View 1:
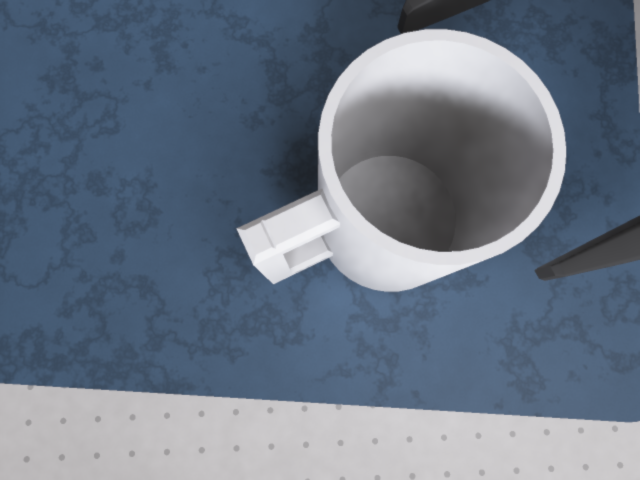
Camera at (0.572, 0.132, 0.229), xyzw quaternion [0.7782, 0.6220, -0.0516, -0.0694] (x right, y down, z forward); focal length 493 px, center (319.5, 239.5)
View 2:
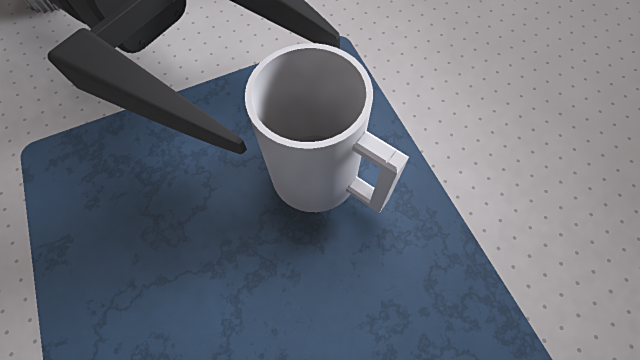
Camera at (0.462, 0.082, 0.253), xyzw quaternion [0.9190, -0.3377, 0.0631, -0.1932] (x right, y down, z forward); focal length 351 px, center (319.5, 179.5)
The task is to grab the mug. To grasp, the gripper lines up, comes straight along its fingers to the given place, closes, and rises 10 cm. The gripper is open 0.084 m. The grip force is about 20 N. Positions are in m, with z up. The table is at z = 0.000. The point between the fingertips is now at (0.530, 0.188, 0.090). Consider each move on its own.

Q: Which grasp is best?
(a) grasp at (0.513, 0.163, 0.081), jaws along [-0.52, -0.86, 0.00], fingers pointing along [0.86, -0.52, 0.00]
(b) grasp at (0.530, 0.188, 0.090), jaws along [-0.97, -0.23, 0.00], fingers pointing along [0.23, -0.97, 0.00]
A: (b)

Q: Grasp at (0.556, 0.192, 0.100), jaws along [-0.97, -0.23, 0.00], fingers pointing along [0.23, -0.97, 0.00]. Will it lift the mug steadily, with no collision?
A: No.
